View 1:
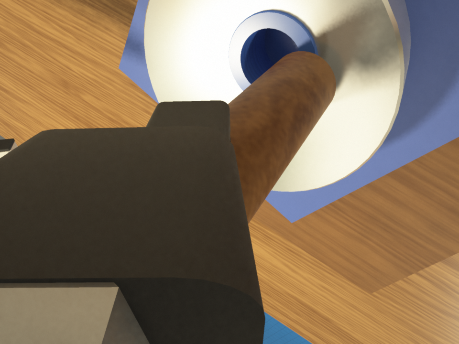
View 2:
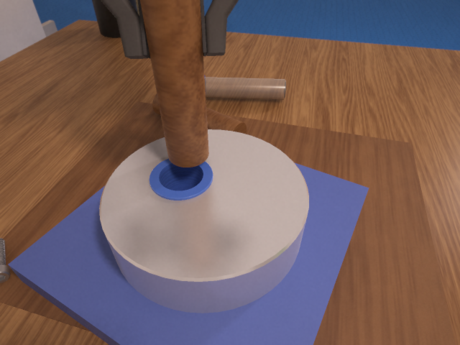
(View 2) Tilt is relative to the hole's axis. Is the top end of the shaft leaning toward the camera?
Yes
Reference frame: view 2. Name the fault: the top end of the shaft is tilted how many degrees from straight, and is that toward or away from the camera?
3 degrees toward the camera
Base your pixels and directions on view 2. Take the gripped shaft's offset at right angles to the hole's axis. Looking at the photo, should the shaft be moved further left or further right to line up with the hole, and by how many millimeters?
Further left, 6.9 mm
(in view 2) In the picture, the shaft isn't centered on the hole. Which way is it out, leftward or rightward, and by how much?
Rightward, 6.9 mm
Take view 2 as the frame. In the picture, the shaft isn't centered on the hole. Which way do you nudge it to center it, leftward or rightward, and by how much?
Leftward, 6.9 mm
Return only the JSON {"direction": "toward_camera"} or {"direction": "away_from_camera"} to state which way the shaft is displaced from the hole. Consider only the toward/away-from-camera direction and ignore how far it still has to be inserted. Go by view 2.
{"direction": "away_from_camera"}
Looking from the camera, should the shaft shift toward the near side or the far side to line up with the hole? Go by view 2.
Near side
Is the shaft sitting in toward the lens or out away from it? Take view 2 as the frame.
out
